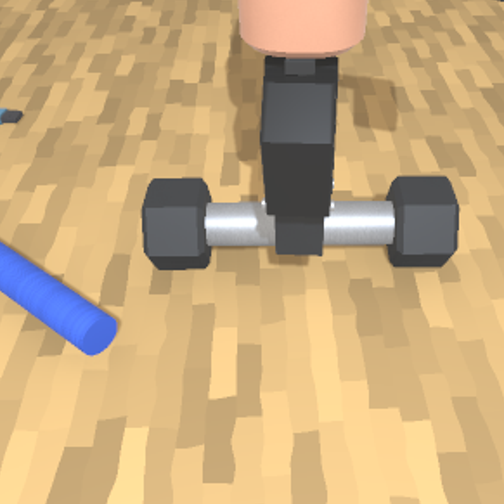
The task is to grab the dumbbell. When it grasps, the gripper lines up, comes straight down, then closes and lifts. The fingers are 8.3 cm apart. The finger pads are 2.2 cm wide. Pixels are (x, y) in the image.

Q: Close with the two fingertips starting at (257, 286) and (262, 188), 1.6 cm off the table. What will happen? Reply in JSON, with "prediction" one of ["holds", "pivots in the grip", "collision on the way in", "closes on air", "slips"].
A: {"prediction": "holds"}
